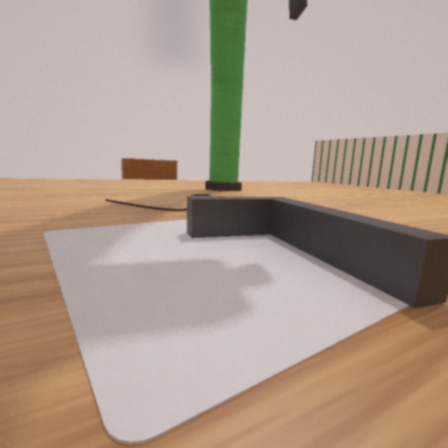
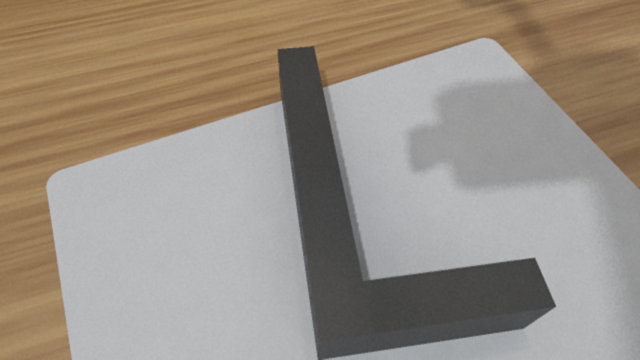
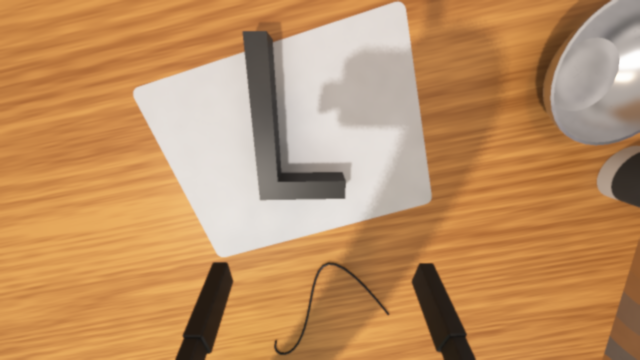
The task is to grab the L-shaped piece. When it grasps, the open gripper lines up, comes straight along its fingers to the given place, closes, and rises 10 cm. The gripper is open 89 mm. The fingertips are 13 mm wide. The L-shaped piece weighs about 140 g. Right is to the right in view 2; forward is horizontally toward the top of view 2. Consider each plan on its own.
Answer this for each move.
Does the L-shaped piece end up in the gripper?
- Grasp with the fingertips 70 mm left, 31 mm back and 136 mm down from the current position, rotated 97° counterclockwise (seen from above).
No.
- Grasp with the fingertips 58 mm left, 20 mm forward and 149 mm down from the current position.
Yes.
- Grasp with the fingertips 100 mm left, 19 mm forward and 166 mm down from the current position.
No.
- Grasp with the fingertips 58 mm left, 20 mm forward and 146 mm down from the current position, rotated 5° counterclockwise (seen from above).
Yes.
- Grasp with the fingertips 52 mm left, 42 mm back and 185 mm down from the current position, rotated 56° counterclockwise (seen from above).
No.
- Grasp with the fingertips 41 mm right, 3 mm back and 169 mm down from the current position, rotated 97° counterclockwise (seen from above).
No.
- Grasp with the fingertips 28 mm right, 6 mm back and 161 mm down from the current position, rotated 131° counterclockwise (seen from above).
No.
